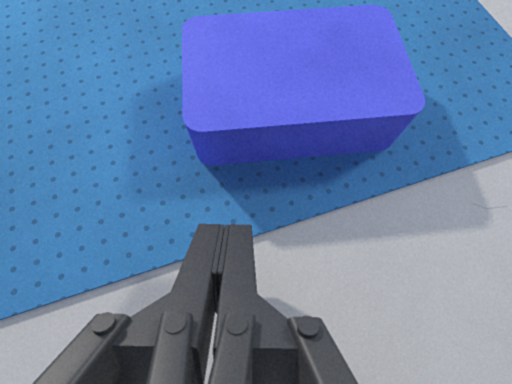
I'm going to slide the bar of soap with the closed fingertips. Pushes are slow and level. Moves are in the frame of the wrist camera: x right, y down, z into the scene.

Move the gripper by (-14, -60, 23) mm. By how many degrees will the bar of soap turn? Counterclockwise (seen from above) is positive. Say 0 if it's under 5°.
-27
